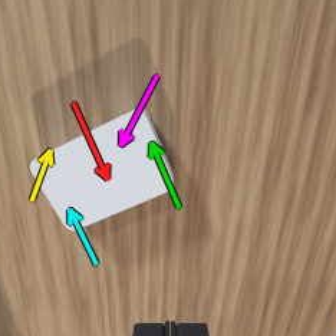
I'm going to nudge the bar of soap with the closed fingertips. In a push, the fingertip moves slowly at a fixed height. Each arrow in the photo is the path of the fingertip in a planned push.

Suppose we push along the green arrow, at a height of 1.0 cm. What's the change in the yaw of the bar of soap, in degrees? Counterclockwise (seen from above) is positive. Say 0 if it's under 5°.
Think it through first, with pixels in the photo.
The push goes from [178, 206] to [151, 144].
In the photo, it goes mostly up.
The center of mass is at [105, 171].
The push's line passes right of the center of mass.
Pushing up, right of the center of mass, turns it counterclockwise.
Answer: 39
